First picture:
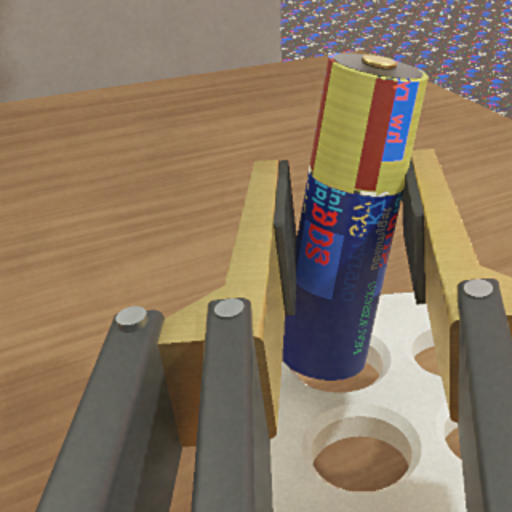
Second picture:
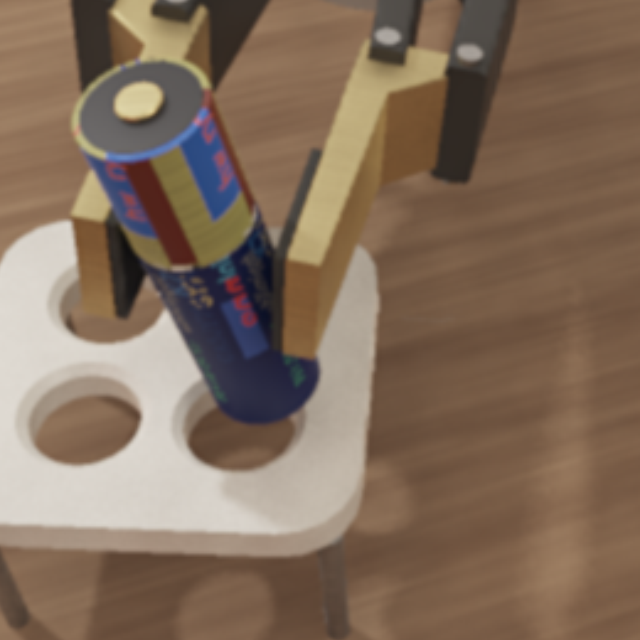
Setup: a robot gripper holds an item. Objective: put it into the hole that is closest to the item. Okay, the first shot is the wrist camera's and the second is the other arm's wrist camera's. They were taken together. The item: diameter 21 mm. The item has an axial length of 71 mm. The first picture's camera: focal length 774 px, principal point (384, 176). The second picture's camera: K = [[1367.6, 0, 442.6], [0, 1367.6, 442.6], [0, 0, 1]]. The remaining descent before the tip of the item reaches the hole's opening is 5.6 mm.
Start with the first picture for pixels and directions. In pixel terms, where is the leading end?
(321, 355)

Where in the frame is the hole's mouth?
(339, 357)

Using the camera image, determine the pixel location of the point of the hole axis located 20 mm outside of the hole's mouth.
(341, 289)

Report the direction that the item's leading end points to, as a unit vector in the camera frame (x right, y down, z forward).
[-0.19, 0.93, 0.32]

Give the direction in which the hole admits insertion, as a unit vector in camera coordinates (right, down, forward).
[-0.05, 0.90, 0.42]

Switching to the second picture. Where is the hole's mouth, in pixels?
(238, 419)

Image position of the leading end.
(266, 379)

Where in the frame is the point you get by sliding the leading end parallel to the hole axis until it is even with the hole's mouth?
(269, 397)

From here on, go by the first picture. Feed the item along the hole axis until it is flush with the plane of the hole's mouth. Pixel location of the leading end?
(321, 374)

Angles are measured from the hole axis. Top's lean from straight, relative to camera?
6° away from the camera.

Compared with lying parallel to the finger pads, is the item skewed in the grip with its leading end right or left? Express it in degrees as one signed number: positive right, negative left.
-14

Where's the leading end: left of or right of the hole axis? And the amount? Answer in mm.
Left, 4.3 mm

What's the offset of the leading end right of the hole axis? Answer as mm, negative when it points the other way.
-4.3

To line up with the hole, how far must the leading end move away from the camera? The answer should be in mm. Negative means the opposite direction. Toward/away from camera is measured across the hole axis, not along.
6.2

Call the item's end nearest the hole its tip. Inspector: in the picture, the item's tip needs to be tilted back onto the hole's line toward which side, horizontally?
Right

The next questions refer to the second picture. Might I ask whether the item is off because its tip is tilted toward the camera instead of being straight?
No

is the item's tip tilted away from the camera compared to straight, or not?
yes
